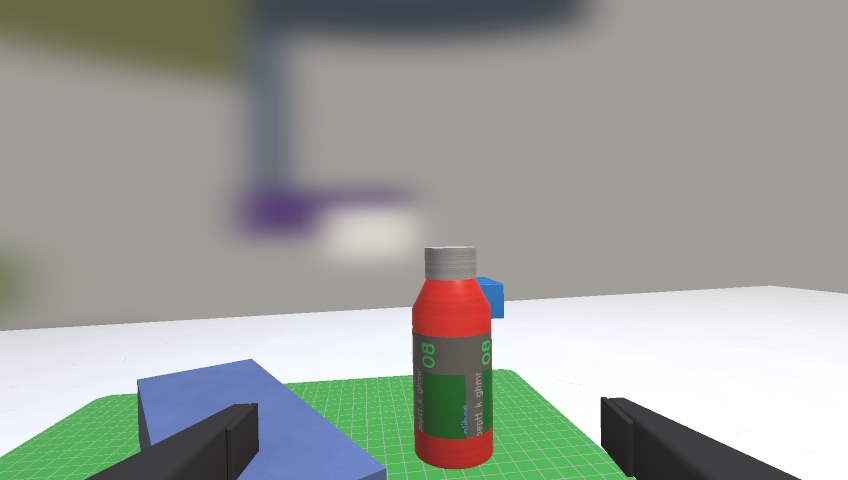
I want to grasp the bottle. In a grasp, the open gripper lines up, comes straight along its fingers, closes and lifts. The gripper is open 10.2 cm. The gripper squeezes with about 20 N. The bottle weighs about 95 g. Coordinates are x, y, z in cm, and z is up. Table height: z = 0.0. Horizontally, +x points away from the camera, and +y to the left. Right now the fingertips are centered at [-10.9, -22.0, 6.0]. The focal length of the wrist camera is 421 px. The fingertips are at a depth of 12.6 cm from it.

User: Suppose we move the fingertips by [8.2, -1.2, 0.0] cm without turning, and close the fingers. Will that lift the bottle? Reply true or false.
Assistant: false

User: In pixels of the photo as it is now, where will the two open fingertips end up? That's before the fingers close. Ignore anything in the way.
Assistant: [349, 350] and [555, 346]

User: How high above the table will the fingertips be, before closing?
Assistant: 6.0 cm
